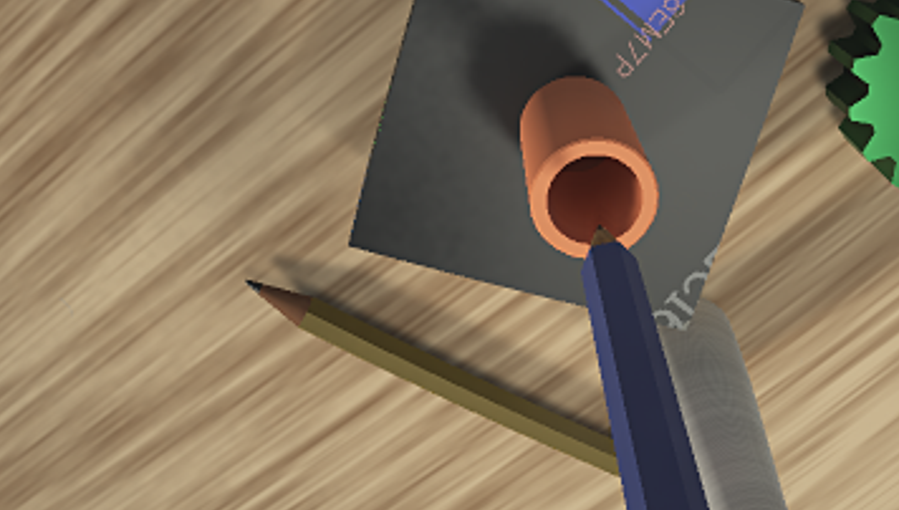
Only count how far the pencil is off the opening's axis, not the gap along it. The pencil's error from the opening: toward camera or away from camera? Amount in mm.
Toward camera, 1.3 mm.
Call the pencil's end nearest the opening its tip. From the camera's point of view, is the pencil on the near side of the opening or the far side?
The near side.
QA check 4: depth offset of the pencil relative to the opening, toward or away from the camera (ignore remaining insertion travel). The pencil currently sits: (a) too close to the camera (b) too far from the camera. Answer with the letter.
a
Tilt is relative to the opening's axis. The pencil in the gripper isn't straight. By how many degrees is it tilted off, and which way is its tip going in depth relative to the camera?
3°, tip toward the camera
